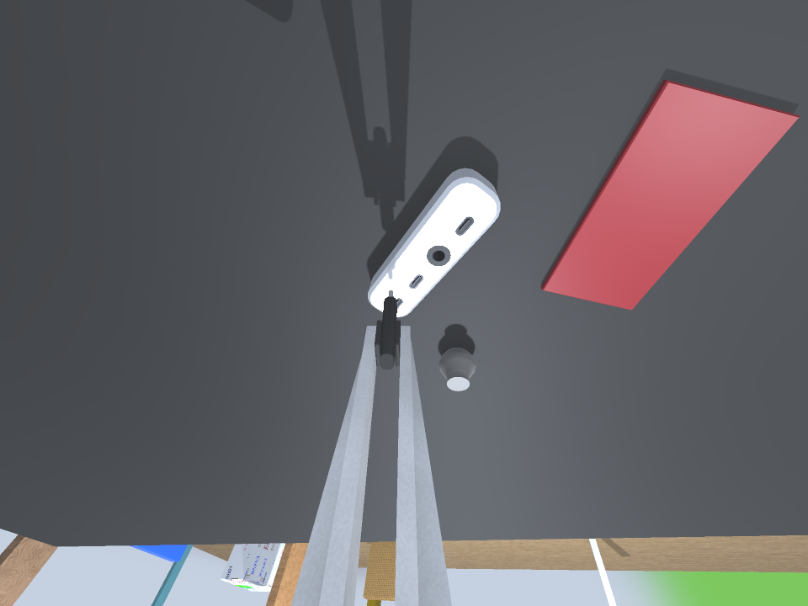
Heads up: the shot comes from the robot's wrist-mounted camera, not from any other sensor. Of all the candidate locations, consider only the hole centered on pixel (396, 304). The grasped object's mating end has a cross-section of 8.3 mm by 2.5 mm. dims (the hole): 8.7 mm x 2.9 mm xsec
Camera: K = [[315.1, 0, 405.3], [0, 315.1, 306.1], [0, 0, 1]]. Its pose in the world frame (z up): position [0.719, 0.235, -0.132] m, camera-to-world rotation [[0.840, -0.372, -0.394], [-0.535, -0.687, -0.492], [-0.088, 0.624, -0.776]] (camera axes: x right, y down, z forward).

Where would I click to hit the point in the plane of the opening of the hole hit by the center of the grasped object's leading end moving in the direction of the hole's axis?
[393, 286]

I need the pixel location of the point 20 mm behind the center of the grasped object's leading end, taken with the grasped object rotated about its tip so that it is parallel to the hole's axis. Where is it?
[385, 323]

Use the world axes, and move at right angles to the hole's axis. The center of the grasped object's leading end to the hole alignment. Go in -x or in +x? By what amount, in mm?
5.1 mm -x

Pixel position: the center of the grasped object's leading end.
[391, 296]

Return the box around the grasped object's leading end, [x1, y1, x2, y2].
[388, 289, 393, 303]

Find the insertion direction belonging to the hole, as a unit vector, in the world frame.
[0.00, 0.00, -1.00]

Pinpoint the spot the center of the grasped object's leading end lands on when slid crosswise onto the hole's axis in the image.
[394, 314]

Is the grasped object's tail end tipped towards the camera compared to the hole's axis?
yes

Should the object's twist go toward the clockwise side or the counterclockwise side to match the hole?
clockwise

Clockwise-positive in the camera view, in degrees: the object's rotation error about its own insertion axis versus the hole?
-34°

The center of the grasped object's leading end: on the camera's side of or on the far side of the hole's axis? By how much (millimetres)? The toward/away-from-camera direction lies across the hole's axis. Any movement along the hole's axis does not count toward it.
11.3 mm to the camera's side

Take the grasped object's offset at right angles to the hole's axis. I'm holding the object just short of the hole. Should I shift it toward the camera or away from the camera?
I should shift it away from the camera.

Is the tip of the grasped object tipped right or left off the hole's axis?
left

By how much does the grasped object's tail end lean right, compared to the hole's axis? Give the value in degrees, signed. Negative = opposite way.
5

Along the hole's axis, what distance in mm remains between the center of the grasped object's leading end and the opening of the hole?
8.6 mm

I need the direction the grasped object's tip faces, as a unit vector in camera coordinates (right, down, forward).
[0.00, -0.61, 0.79]

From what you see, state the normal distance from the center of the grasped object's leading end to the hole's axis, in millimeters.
11.9
